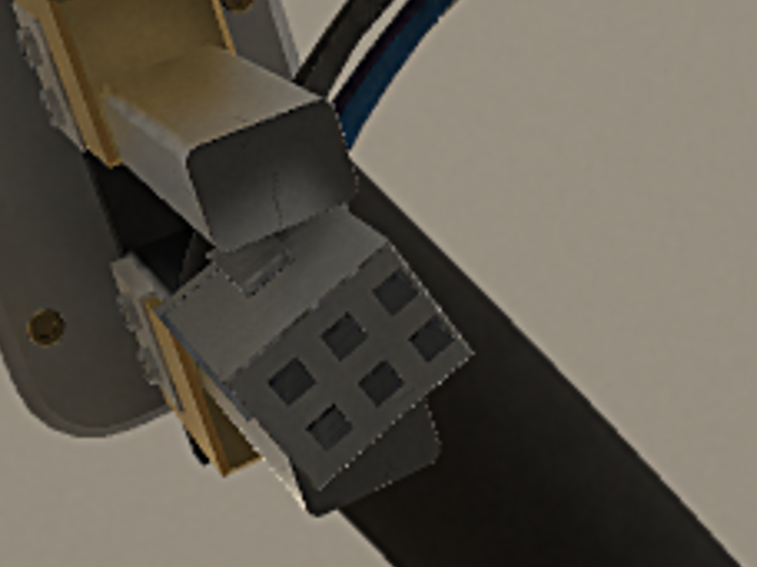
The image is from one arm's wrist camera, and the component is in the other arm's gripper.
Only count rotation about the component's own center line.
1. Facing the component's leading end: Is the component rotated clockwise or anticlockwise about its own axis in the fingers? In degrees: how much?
anticlockwise, 18.6°
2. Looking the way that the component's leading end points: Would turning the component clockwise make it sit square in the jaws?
no
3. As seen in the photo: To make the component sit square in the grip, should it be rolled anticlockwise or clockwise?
clockwise
